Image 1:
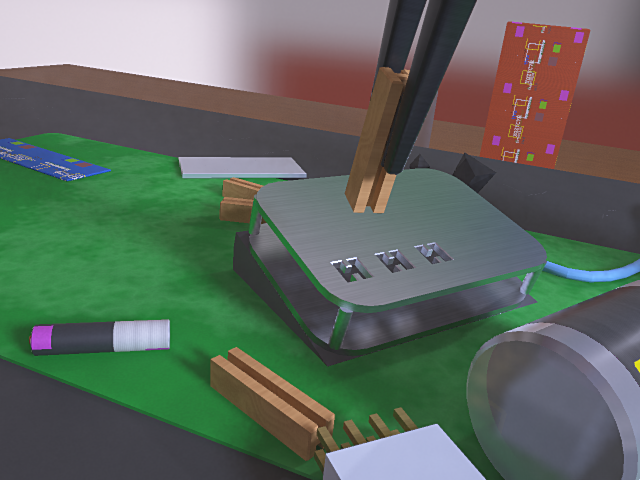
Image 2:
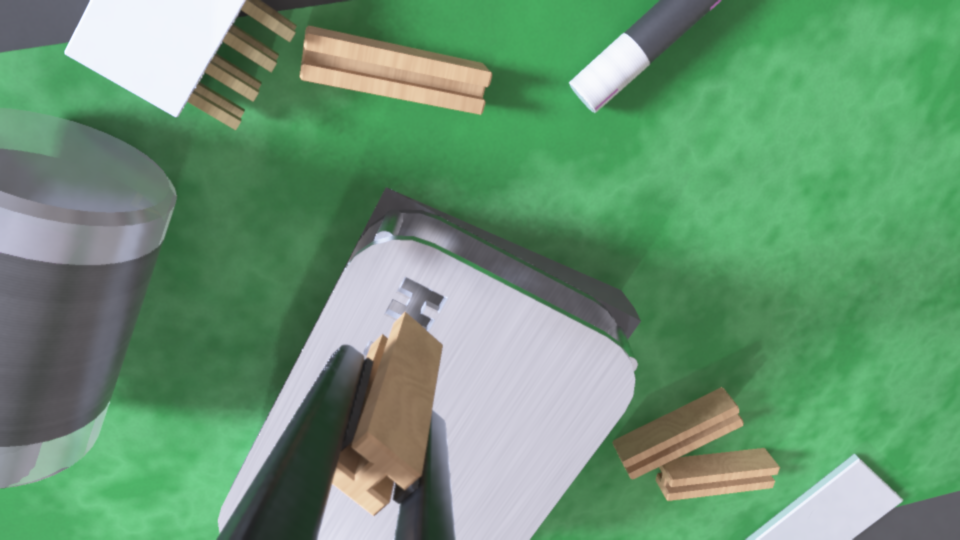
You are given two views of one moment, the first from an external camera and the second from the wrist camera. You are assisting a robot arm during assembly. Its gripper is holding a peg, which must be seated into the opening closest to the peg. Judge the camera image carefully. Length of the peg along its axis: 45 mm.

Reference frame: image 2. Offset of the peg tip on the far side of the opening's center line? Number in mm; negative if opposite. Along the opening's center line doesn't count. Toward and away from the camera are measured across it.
-5.7

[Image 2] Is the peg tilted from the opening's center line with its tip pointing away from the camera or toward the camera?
Away

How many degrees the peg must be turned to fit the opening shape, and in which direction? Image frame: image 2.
15° counterclockwise

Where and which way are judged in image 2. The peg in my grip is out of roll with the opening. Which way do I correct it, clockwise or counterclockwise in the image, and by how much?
Counterclockwise, by 15°.

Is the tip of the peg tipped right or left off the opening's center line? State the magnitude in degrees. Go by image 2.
Right, 1 degree
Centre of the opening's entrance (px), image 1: (352, 269)
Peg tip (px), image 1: (363, 204)
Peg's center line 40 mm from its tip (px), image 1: (398, 90)
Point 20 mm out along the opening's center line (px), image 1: (366, 225)
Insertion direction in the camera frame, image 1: [-0.21, 0.80, 0.56]
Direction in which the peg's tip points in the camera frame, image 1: [-0.20, 0.78, 0.59]
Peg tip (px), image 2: (407, 343)
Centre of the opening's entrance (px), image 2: (415, 306)
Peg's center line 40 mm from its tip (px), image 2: (375, 458)
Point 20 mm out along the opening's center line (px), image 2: (407, 344)
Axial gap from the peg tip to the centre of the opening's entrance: 30.2 mm
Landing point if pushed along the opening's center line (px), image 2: (420, 286)
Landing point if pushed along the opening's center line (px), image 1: (342, 274)
